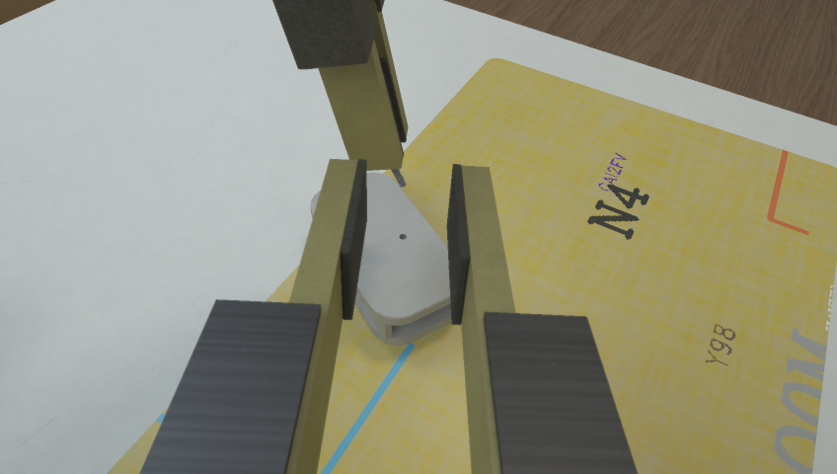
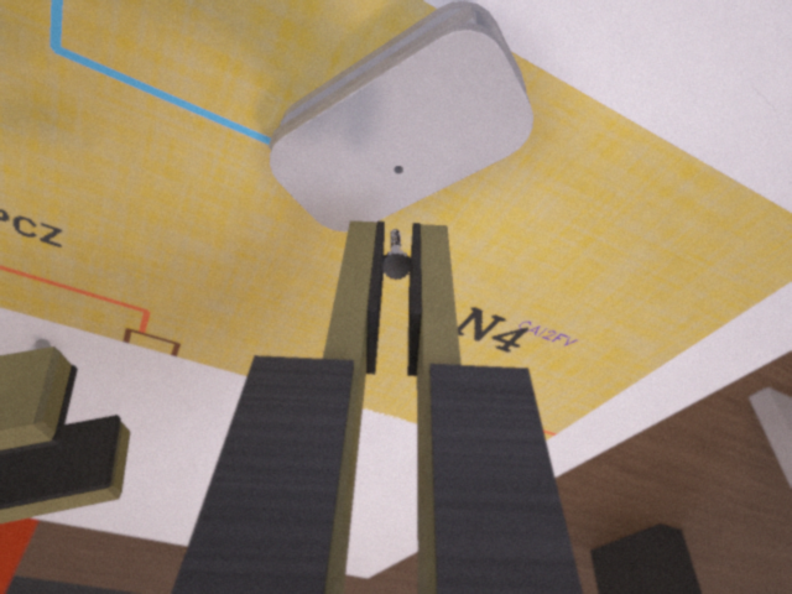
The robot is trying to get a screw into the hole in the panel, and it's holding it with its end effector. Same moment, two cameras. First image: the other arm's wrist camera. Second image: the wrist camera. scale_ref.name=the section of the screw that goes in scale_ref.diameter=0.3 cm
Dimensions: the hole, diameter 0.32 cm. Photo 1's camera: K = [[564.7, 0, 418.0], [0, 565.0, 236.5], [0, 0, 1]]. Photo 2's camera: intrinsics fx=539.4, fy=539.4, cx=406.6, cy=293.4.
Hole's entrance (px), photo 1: [403, 236]
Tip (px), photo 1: [403, 185]
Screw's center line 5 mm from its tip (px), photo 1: [398, 175]
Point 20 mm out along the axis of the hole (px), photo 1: [403, 204]
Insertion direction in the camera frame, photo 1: [-0.02, 0.65, 0.76]
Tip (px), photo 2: [395, 233]
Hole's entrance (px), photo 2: [398, 169]
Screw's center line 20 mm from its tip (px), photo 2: [396, 259]
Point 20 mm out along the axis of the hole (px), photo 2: [396, 208]
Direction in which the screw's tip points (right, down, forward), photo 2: [-0.03, -0.42, 0.90]
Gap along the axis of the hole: 31.2 mm
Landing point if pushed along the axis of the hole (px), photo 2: [398, 169]
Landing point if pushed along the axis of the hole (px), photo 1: [403, 236]

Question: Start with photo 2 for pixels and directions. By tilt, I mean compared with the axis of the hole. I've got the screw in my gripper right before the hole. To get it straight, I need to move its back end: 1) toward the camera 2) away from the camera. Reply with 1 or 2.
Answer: 2

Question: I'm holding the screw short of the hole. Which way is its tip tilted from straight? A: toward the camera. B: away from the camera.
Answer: B

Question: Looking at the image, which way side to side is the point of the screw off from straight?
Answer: Left

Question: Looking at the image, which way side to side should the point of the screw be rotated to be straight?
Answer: Right

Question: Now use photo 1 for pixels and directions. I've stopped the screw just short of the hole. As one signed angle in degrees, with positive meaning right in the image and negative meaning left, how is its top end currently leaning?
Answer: -22°
